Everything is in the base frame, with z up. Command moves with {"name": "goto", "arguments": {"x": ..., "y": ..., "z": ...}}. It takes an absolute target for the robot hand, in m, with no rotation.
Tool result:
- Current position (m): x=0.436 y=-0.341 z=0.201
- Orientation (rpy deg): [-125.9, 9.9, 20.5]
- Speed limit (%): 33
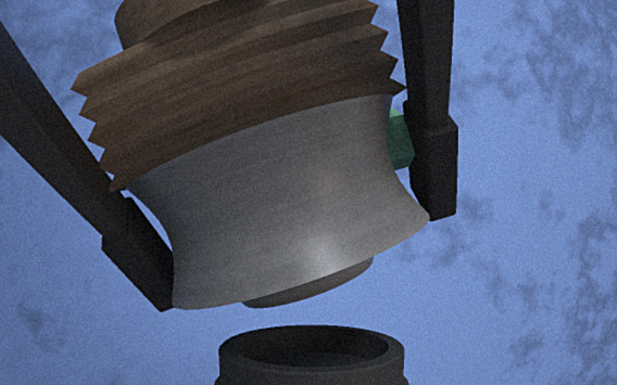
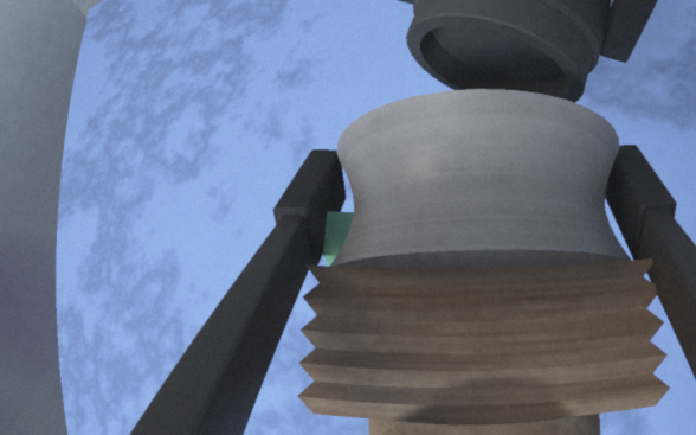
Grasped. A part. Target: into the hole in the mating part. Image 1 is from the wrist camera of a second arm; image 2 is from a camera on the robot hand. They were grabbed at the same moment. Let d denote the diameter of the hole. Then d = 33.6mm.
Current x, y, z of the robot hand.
x=0.436 y=-0.341 z=0.201
